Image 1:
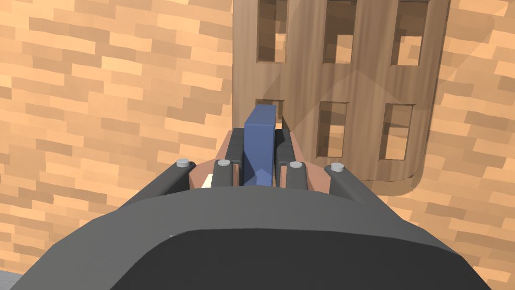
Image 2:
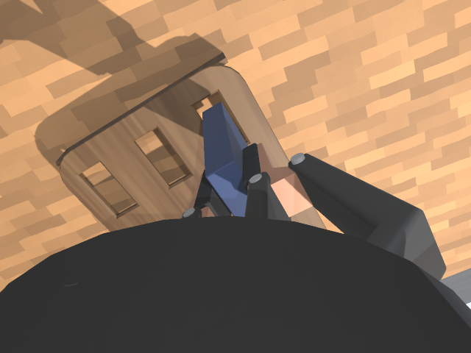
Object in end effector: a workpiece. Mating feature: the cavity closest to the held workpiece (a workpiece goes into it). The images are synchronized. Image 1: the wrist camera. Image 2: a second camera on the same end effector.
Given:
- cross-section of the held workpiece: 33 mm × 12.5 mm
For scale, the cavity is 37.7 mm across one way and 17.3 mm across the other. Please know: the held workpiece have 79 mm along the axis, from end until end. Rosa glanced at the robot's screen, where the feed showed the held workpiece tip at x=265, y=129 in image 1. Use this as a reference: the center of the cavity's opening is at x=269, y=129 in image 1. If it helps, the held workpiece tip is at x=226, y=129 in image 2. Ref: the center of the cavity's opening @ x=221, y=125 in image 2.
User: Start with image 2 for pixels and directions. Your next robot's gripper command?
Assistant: Shift the workpiece 2.2 mm left. Then guide it straight in.
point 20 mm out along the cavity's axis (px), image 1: x=268, y=134
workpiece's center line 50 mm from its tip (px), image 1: x=261, y=147
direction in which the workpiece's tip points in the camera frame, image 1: [0.06, -0.24, 0.97]
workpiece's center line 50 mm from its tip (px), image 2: x=234, y=167
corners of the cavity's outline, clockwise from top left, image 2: x=192, y=106, x=217, y=91, x=248, y=142, x=224, y=155
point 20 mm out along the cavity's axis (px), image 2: x=223, y=137
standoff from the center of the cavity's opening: 7.9 mm
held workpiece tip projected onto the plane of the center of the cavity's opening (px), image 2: x=225, y=125
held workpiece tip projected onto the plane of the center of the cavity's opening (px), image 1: x=266, y=127
